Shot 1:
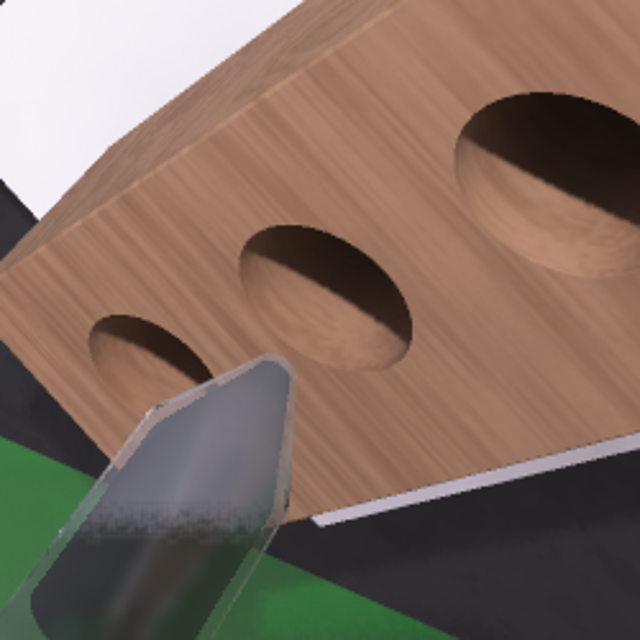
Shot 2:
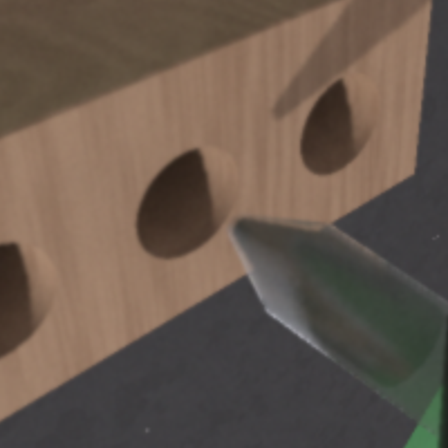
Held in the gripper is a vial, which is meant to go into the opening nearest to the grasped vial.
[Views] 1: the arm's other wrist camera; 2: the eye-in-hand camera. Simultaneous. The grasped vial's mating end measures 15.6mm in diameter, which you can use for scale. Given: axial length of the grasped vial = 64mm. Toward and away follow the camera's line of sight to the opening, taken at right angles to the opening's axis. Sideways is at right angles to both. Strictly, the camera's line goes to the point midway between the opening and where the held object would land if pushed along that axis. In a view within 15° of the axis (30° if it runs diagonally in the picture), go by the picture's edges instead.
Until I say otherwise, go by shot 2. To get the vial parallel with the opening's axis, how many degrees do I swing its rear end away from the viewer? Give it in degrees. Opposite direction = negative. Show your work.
Tip at (237, 224)
30 mm back along its center line: (383, 326)
If it were straight, that would be at (383, 326)
The difference has a component of 0.3 px toward the viewer
At about 3.27 px/mm, that's 0.3 / 3.27 = 0.1 mm
Its rear end leans asin(0.1 / 30) = 0° that way
=> 0
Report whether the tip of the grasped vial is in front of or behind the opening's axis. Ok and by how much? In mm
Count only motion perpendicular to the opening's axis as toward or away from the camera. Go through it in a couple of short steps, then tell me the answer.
Shot 2: tip at (237, 224), opening at (189, 204)
Shot 1: tip at (278, 367), opening at (322, 299)
Let g be the gap along the axis, d the offset away from shot 2's camera, and s the offset downward in shot 2
s ≈ -1.6 mm
In shot 2 it looks 7.5 mm out along the axis: 0.77 g + 0.63 d = 7.5
In shot 1 it looks 0.2 mm across the axis (right is positive): -0.96 d - 0.29 s = 0.2
Solving: g = 9.5 mm, d = 0.3 mm
=> 0.3 mm behind
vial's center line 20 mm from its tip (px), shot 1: (182, 512)
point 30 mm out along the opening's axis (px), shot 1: (182, 507)
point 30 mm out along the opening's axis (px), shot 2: (327, 301)
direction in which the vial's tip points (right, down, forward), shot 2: [-0.77, -0.49, 0.42]
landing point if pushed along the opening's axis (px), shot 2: (196, 196)
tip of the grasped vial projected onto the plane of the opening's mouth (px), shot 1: (318, 309)
